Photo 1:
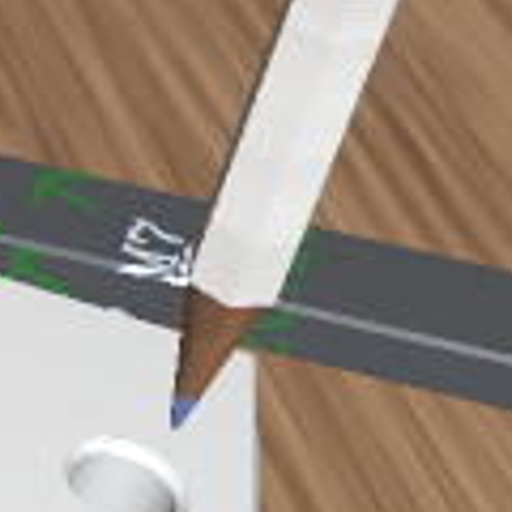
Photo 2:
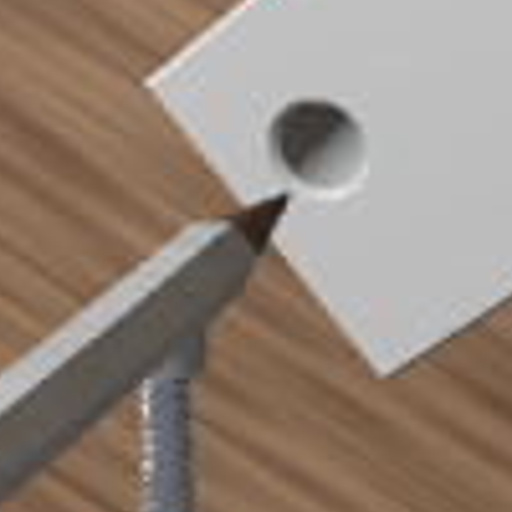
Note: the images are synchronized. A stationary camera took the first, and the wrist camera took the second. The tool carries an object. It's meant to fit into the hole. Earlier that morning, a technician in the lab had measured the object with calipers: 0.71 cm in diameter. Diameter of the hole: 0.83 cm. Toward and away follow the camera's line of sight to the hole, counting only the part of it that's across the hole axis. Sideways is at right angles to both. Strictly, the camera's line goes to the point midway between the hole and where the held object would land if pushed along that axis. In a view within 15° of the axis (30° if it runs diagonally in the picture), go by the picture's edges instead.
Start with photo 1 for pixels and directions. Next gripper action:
Swing the object's tail end 4° to the right and 3° further from the camera, pivoting on its leading end. Move the object 1.1 mm to the left and 1.5 mm nearer to the camera. Then guide it straight in.
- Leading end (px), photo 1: (174, 425)
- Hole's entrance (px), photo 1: (127, 484)
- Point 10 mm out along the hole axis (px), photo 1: (174, 391)
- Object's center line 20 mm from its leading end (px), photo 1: (252, 226)
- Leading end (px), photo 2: (287, 195)
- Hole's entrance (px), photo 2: (318, 150)
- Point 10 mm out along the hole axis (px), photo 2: (271, 195)
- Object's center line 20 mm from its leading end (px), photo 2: (192, 279)
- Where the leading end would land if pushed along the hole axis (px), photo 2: (315, 168)
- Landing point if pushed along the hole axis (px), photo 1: (146, 480)
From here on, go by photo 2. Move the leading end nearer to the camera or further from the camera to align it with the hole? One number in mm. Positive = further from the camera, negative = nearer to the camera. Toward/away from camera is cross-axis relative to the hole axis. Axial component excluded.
-1.6
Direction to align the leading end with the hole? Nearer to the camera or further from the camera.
Nearer
